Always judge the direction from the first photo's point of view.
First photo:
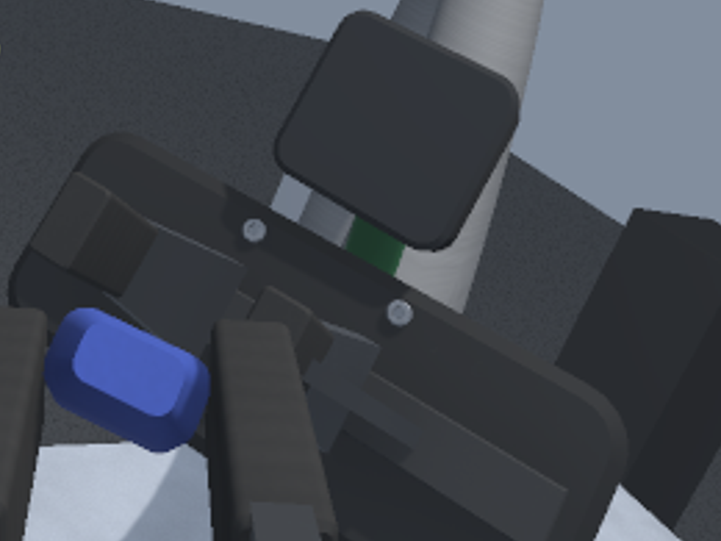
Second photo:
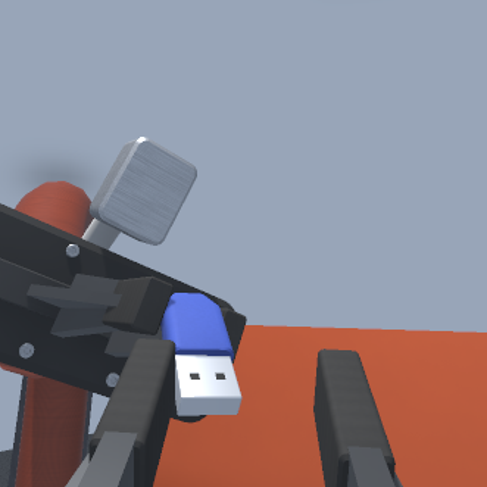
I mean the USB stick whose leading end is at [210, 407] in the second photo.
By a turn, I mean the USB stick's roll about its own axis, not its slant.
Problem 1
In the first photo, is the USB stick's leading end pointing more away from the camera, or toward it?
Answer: Away
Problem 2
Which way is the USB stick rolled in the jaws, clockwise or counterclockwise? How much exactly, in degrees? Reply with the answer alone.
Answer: 21.2 degrees clockwise
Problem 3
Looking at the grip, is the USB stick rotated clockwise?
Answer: Yes
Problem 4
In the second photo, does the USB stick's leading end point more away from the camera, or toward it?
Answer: Toward
